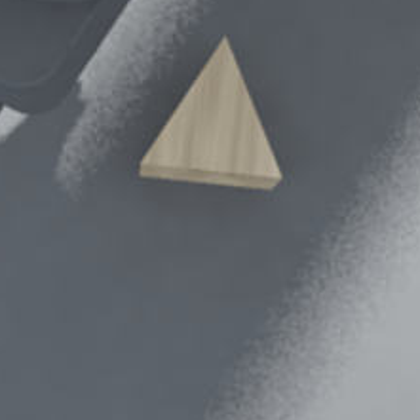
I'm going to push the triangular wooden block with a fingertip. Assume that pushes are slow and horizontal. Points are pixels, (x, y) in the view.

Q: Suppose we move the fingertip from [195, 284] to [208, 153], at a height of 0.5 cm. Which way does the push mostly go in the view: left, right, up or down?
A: up

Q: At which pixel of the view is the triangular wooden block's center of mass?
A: [212, 133]

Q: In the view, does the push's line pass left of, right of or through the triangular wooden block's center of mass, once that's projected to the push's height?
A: Through it

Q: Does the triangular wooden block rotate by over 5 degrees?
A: No
